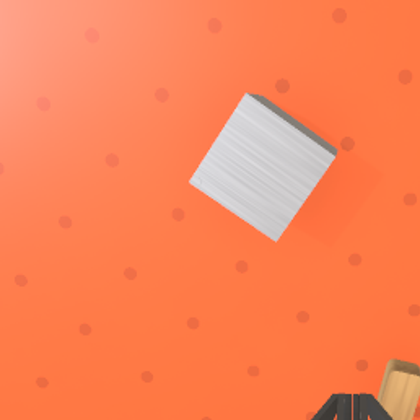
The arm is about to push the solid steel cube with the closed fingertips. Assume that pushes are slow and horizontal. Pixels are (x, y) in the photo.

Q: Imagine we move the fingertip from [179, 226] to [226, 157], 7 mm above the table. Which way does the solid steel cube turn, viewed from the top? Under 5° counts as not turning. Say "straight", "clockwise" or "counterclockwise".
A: clockwise
